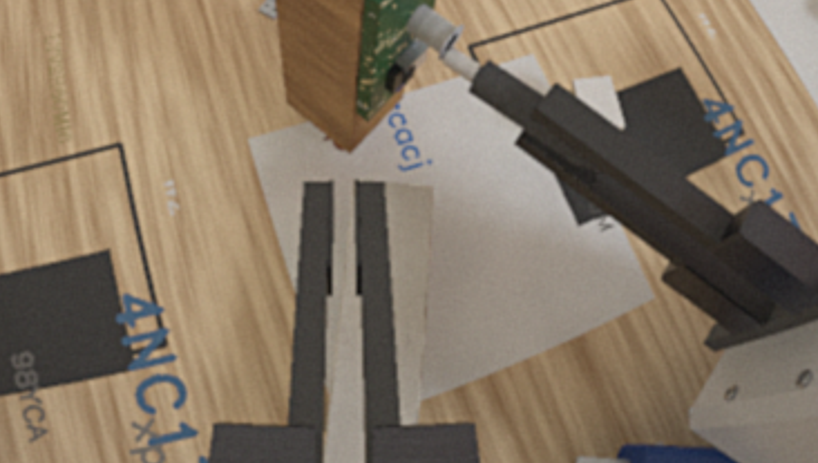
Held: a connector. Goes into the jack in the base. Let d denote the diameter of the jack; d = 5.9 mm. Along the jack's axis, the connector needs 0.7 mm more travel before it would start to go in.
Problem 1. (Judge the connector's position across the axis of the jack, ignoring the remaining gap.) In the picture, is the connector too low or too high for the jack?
It's too low in the picture.
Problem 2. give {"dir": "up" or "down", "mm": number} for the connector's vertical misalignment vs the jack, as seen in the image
{"dir": "down", "mm": 3.4}
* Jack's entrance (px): (451, 42)
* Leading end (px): (445, 54)
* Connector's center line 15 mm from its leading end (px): (491, 84)
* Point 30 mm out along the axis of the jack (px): (541, 106)
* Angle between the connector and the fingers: 3 deg
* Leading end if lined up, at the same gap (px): (453, 43)
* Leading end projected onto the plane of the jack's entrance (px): (443, 52)
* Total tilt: 2 deg
